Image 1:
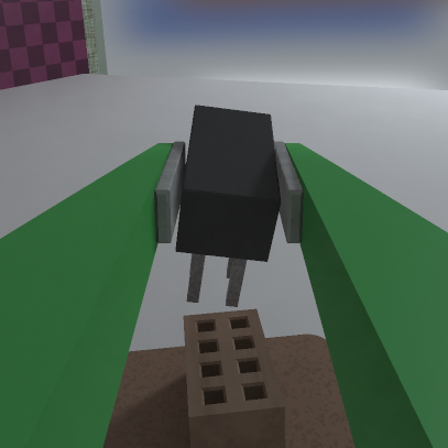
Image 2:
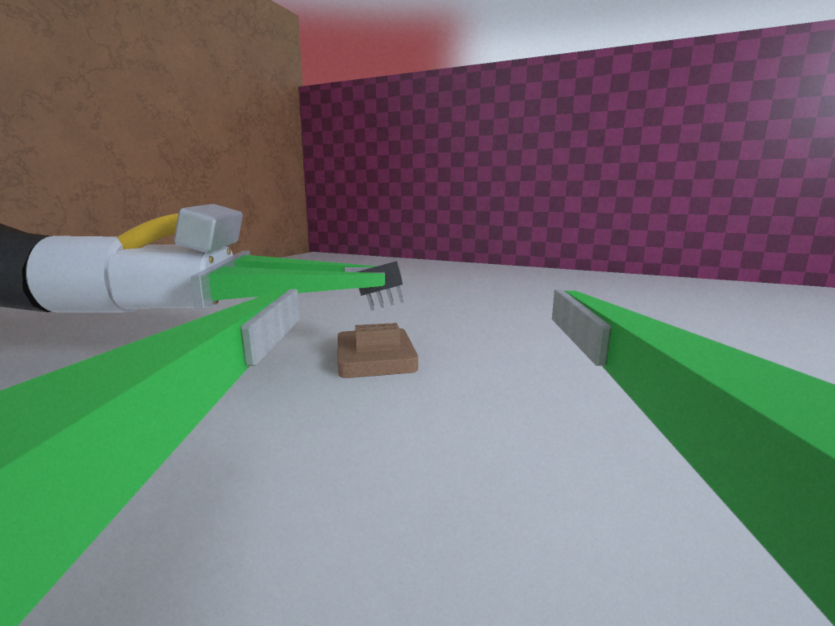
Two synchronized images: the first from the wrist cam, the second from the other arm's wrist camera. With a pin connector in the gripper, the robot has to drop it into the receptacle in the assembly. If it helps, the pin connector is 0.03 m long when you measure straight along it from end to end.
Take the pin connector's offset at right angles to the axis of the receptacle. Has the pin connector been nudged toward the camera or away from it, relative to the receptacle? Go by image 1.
Away from it
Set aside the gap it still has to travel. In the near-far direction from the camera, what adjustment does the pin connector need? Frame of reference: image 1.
Move it nearer the camera.
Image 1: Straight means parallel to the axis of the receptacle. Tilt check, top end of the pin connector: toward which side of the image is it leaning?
Right
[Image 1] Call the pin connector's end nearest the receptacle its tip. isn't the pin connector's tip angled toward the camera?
no
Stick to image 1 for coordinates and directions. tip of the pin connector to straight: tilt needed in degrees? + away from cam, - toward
-15°
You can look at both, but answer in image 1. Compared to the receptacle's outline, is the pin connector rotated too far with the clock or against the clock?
with
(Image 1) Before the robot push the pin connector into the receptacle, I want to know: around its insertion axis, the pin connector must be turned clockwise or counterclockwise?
Counterclockwise
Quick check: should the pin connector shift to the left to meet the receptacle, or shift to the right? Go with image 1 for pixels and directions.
It should shift to the right.
